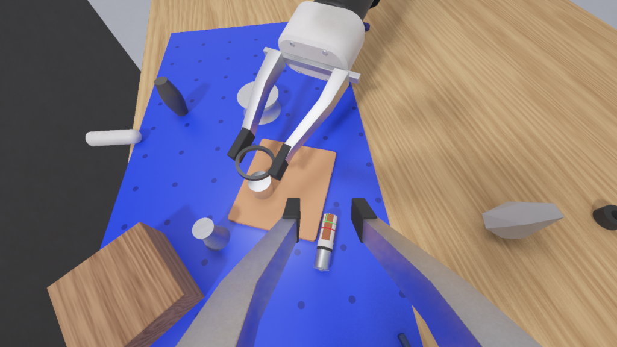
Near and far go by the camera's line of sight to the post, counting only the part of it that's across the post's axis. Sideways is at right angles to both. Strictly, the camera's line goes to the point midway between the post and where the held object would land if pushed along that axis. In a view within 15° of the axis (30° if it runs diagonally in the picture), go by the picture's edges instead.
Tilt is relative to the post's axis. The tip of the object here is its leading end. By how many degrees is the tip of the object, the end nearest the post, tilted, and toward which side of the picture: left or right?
6° to the left
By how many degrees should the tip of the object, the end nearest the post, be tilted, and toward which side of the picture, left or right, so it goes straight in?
6° to the right
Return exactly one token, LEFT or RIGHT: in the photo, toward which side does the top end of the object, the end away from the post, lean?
RIGHT
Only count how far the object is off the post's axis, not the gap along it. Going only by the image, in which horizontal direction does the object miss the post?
Rightward
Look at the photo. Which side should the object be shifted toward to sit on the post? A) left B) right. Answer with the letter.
A
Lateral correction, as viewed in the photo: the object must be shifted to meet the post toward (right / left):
Left
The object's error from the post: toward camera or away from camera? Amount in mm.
Away from camera, 3 mm.
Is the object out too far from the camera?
Yes
